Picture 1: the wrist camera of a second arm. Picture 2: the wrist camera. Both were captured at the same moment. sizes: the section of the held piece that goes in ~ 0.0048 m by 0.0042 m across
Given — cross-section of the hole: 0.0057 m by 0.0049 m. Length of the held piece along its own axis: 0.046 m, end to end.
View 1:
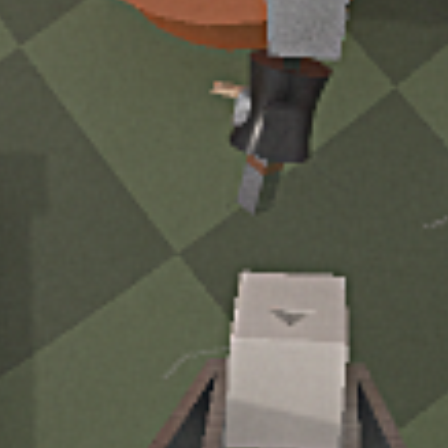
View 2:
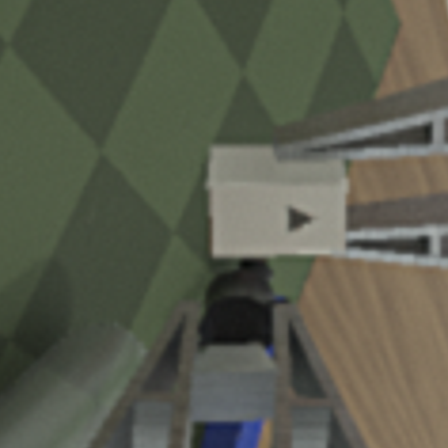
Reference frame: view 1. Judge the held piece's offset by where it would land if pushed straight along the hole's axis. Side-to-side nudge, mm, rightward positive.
5.5 mm
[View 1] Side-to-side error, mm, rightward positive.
-5.5 mm
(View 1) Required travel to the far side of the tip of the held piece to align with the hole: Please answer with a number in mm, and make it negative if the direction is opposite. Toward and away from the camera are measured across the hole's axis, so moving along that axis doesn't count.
-9.2
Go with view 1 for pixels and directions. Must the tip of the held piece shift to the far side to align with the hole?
No
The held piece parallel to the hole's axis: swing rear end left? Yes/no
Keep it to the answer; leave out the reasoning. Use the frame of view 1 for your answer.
Yes
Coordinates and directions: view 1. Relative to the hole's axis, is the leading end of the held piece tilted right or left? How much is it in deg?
Left, 10°
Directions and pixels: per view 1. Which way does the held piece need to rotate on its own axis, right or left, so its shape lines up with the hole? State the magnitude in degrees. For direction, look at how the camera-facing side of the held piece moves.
Hard to tell from this view: somewhere between 12° left and 19° right. A closer look or another angle would help.
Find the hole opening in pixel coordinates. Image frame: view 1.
[290, 314]
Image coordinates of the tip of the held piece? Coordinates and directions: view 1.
[253, 208]
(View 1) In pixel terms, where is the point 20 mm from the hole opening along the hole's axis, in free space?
[299, 172]
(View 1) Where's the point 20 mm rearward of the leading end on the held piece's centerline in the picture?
[289, 70]
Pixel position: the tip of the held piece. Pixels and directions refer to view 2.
[240, 283]
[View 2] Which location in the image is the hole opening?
[295, 220]
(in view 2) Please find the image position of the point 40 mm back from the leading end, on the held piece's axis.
[234, 379]
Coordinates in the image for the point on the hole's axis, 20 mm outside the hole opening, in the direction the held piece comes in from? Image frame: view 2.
[298, 277]
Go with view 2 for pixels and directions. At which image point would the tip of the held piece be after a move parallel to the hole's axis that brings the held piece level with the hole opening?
[242, 250]
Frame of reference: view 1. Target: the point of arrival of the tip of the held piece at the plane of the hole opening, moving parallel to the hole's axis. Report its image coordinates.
[249, 285]
